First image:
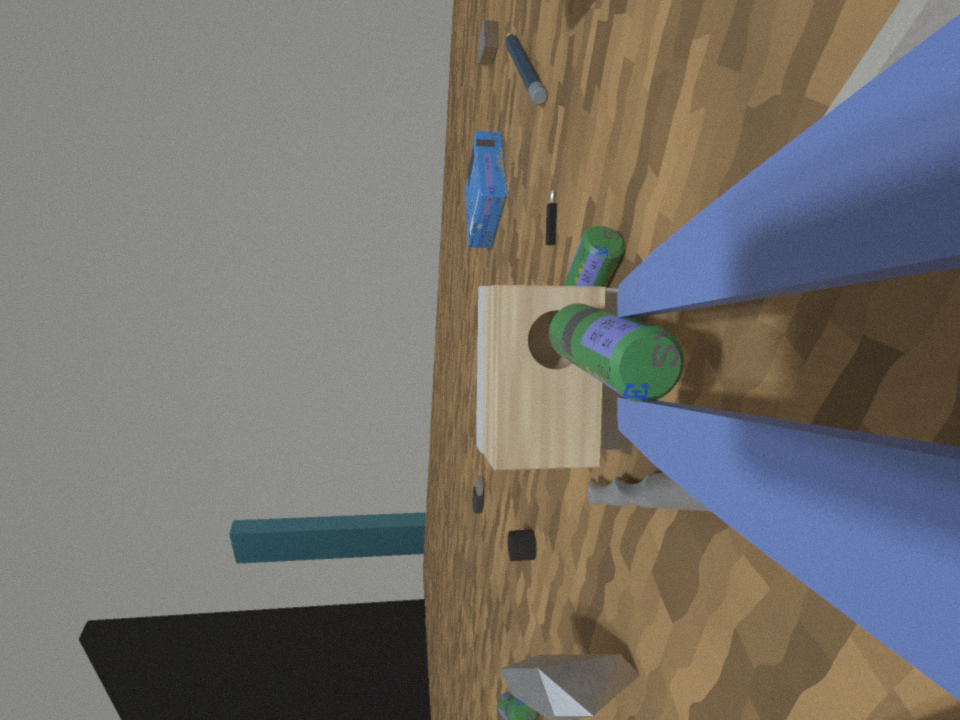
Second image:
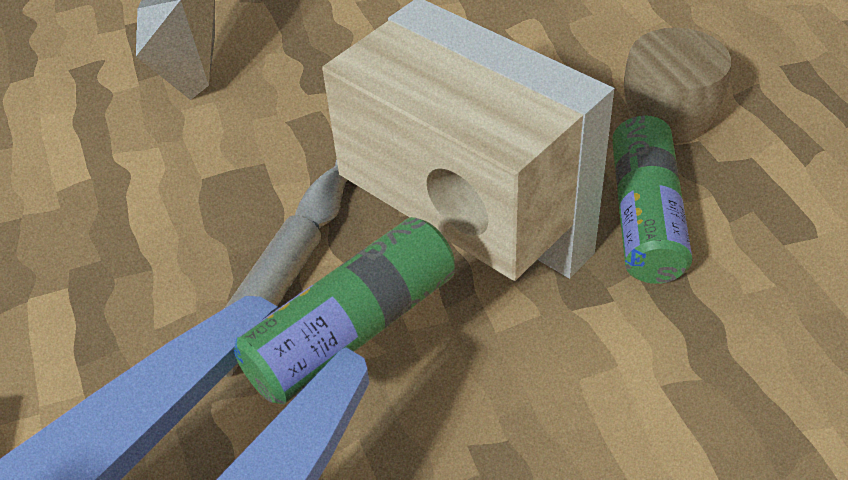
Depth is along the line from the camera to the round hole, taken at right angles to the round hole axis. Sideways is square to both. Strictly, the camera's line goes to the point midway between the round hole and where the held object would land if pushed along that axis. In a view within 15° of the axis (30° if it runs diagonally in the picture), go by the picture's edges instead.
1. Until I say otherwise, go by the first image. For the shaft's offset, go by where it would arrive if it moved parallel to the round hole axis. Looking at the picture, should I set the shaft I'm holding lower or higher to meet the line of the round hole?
lower
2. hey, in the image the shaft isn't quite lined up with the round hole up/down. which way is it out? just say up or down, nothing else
up
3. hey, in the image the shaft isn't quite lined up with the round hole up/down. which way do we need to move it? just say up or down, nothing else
down
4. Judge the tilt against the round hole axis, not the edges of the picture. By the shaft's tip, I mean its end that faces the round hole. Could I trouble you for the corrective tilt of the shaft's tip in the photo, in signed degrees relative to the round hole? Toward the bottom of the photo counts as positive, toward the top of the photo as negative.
+5.9°
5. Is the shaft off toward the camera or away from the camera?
away from the camera
